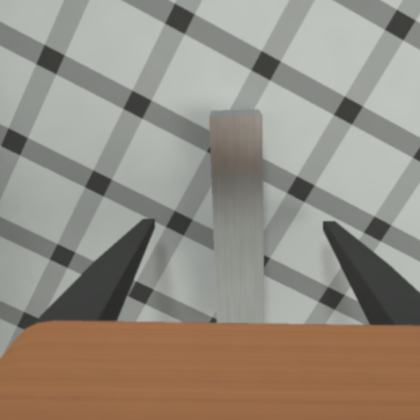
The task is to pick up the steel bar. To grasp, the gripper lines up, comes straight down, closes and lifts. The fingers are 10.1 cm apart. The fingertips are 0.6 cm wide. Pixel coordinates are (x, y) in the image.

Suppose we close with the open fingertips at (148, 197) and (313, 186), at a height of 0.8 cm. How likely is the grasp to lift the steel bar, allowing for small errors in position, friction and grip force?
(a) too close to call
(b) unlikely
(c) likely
c
